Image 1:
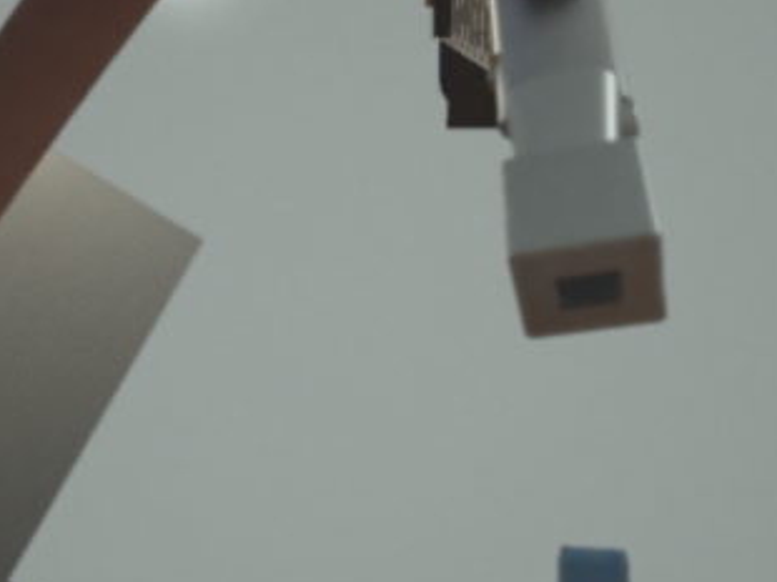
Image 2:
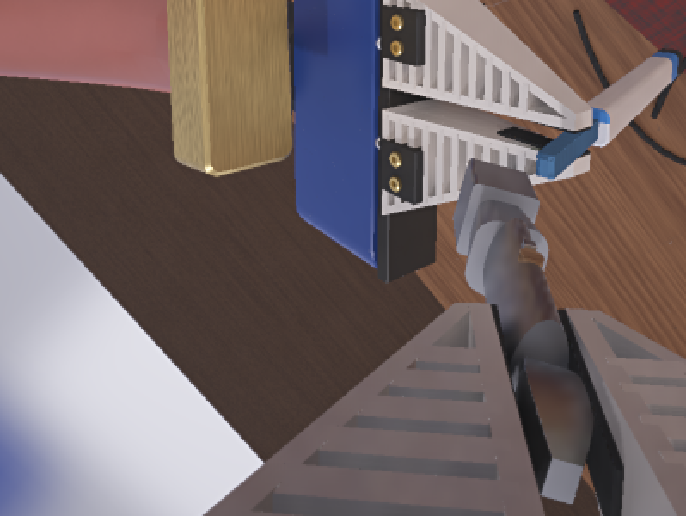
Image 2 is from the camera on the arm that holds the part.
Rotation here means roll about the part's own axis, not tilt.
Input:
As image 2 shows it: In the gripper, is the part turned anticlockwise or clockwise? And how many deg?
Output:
clockwise, 13 degrees

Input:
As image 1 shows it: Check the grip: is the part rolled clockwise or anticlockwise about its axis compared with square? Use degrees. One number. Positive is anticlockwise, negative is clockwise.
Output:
13

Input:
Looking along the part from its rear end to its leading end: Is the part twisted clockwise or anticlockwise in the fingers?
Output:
clockwise

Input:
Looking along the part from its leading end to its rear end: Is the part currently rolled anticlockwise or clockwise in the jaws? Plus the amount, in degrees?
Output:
anticlockwise, 13 degrees
